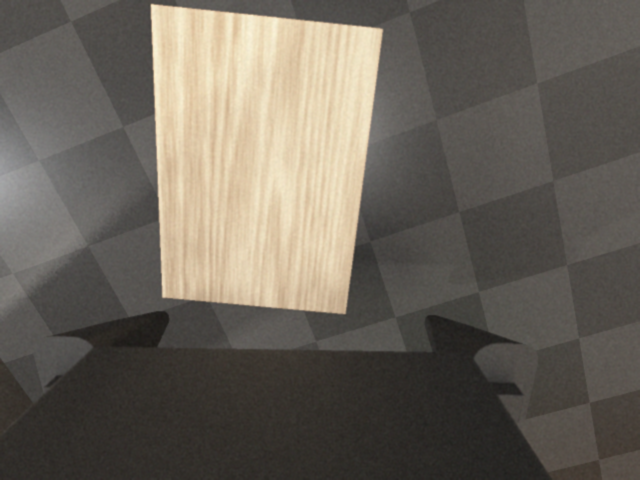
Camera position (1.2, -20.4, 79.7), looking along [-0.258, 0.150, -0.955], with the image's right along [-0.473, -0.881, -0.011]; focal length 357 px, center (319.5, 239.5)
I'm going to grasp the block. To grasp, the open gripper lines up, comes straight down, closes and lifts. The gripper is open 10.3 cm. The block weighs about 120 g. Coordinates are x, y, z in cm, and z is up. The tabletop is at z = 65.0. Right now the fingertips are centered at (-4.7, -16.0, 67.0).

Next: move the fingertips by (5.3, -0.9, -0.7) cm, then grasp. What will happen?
It's held firmly, and lifts cleanly.
